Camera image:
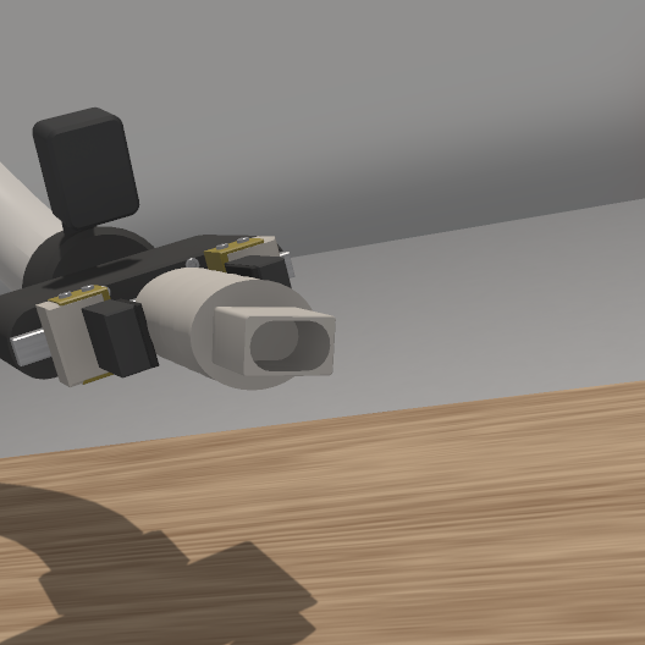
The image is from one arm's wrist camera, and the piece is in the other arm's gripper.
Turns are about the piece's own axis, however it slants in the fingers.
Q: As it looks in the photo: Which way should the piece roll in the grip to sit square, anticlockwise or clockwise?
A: Anticlockwise
